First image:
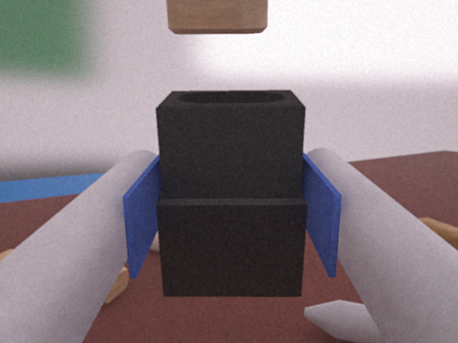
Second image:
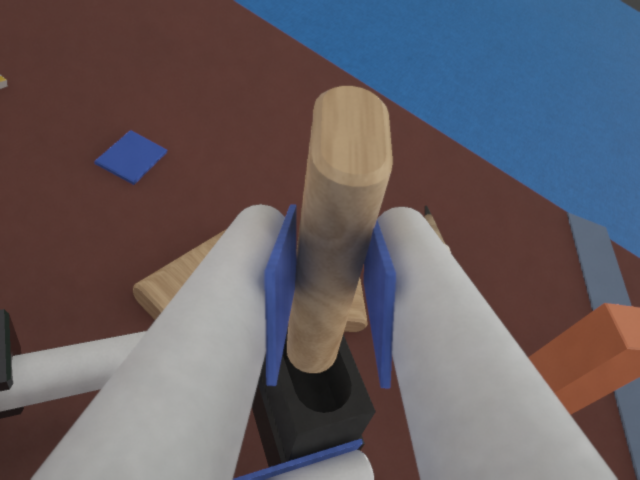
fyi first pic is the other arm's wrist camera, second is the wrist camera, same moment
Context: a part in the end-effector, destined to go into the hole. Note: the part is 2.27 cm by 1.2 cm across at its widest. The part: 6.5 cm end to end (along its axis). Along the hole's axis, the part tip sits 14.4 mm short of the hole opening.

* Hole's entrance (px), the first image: (230, 97)
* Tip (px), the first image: (217, 33)
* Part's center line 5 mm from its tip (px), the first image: (216, 8)
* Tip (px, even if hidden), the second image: (312, 331)
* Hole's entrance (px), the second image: (316, 365)
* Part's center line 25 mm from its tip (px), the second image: (323, 274)
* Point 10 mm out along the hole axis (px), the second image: (321, 348)
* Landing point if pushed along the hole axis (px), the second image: (305, 357)
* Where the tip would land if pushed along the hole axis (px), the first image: (218, 98)

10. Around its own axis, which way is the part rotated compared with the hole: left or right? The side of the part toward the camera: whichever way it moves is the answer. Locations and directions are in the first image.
Left

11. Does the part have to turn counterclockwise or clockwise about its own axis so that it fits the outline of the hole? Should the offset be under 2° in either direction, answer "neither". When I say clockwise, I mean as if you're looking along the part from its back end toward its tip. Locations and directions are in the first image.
Counterclockwise

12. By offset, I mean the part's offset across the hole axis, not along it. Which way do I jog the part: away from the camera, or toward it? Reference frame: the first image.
away

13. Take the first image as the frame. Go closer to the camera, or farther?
Farther.

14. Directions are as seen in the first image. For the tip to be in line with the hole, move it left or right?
Right

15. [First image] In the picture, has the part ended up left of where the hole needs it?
Yes

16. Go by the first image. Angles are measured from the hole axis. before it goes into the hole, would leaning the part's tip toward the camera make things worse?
no

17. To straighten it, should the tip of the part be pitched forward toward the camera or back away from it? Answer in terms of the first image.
The tip should be pitched forward toward the camera.

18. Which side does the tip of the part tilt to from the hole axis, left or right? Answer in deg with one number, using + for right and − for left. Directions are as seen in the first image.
1
